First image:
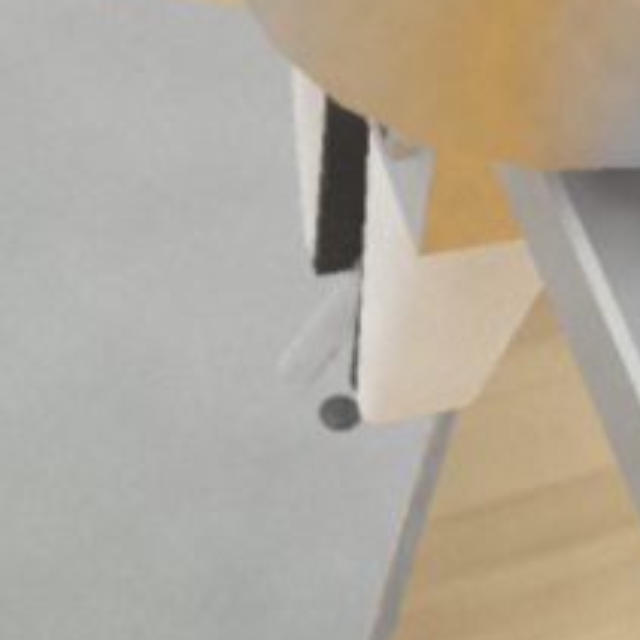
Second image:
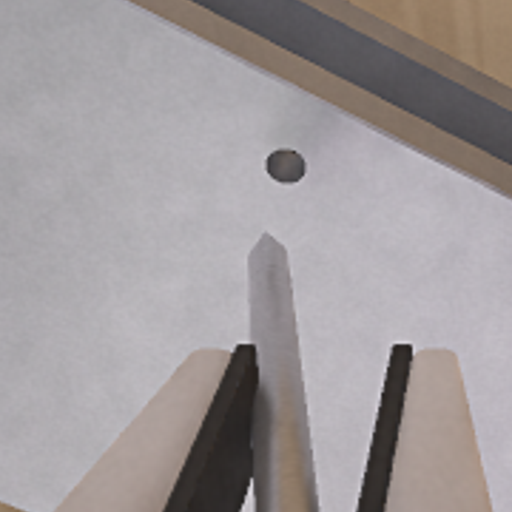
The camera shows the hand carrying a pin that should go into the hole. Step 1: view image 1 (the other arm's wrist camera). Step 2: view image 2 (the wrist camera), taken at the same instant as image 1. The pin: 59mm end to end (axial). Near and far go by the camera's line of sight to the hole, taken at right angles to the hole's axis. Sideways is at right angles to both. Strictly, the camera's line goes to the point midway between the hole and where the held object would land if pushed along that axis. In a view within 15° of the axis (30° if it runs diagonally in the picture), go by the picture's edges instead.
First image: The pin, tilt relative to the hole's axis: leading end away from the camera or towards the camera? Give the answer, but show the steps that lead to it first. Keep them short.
Leading end at [282, 388]
20 mm back along its center line: [332, 328]
If it were straight, that would be at [278, 280]
The difference has a component of 40.0 px towards the camera
At about 7.87 px/mm, that's 40.0 / 7.87 = 5.1 mm
Its rear end leans asin(5.1 / 20) = 15° that way, so its leading end points away from the camera
Final answer: away

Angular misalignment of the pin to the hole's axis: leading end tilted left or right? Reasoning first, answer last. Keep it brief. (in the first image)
Leading end at [282, 388]
20 mm back along its center line: [332, 328]
If it were straight, that would be at [278, 280]
The difference has a component of 53.2 px right
At about 9.74 px/mm, that's 53.2 / 9.74 = 5.5 mm
Its rear end leans asin(5.5 / 20) = 16° that way, so its leading end points left
Final answer: left
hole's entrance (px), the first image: [340, 413]
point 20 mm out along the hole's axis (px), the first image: [342, 309]
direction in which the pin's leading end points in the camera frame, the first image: [-0.29, 0.32, 0.90]
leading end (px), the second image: [265, 235]
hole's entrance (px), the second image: [285, 166]
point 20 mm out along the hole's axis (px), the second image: [236, 275]
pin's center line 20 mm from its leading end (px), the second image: [272, 318]
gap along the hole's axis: 4.9 mm
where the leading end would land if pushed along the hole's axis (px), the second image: [276, 210]
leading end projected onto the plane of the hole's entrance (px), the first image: [283, 412]
